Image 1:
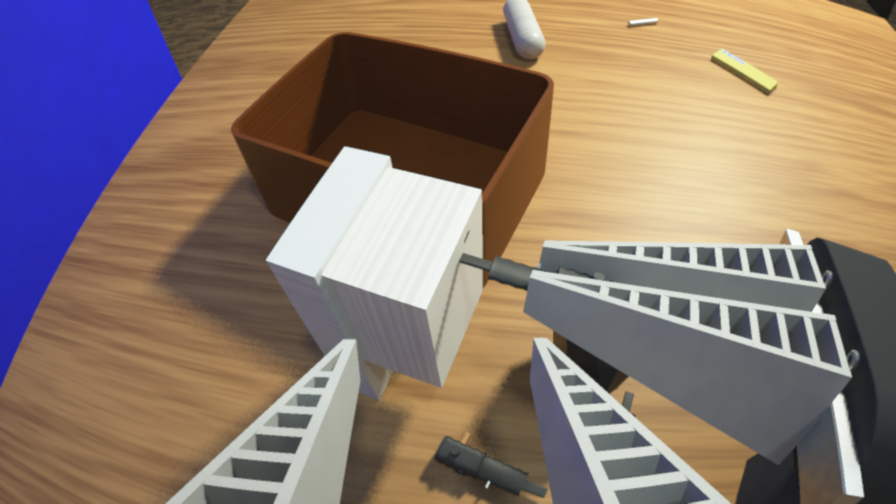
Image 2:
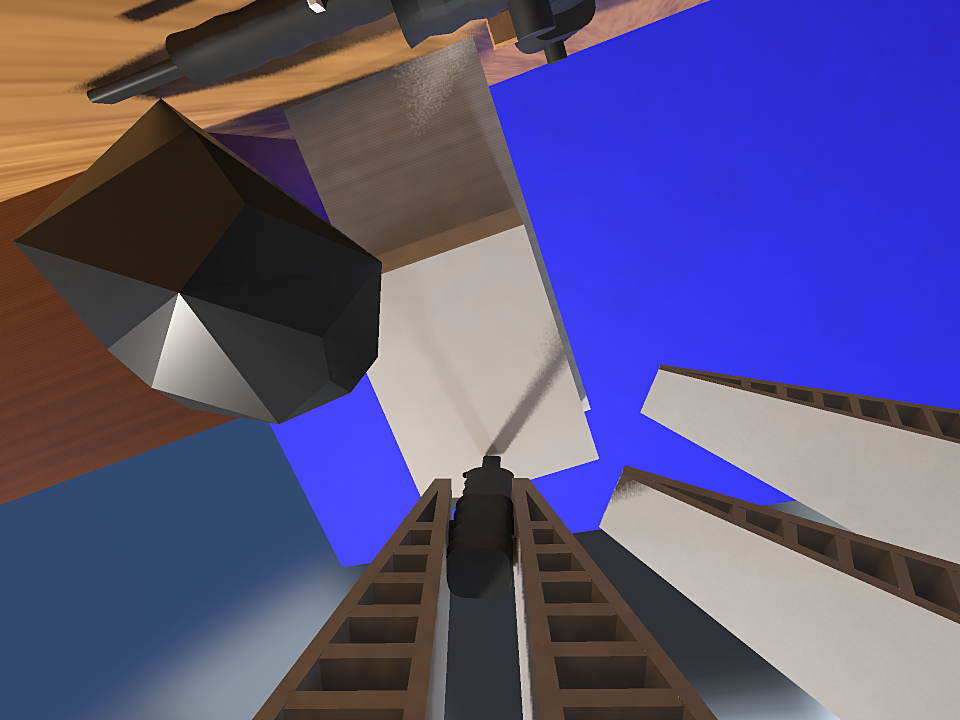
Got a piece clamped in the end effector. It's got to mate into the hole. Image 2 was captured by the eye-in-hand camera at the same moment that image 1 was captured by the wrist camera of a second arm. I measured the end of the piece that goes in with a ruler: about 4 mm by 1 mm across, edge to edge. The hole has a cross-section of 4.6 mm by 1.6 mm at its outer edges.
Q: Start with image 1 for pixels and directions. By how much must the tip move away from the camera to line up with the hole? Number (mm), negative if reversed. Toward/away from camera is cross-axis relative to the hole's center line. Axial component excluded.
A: 1

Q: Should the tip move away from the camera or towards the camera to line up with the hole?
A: away

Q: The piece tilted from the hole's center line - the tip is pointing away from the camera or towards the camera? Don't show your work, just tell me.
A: towards

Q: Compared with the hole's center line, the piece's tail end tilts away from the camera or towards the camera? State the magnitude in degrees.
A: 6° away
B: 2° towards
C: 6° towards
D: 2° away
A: A

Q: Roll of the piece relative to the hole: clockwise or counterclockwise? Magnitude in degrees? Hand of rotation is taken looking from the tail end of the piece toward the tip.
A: clockwise, 19°

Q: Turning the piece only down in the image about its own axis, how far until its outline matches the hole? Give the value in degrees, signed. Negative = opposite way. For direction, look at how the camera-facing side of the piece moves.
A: 19

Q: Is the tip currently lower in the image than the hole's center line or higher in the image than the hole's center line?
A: lower
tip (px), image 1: (460, 257)
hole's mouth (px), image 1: (466, 236)
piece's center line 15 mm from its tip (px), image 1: (512, 273)
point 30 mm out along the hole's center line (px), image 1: (569, 265)
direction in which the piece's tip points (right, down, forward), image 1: [-0.94, -0.29, 0.17]
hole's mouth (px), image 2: (472, 473)
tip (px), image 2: (492, 457)
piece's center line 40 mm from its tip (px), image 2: (480, 557)
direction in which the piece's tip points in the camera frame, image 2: [0.07, -0.26, 0.96]
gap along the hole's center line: 0 mm
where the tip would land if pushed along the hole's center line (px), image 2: (492, 457)
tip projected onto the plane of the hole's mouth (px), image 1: (459, 257)

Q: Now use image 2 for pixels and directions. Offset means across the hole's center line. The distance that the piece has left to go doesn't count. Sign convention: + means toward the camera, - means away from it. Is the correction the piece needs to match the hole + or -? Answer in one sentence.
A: The correction is -.

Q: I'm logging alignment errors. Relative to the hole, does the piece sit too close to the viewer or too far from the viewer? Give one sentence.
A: It sits too close to the viewer.
